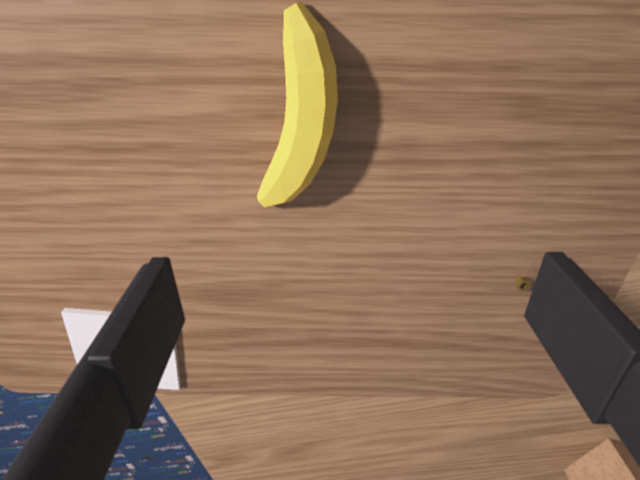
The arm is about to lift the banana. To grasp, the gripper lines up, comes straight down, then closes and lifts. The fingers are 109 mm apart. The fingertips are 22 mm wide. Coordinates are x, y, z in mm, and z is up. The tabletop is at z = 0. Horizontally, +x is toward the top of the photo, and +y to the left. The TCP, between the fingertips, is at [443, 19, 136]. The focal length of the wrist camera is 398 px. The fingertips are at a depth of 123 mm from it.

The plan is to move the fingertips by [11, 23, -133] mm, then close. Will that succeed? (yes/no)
yes
